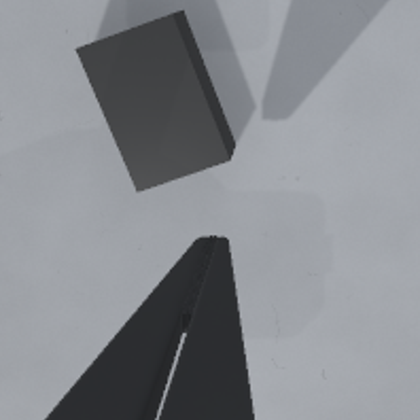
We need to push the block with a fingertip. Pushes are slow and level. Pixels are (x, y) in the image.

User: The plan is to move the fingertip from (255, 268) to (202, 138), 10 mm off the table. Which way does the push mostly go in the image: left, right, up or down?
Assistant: up

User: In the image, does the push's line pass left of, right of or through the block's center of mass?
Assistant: Right of it

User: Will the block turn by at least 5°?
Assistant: Yes
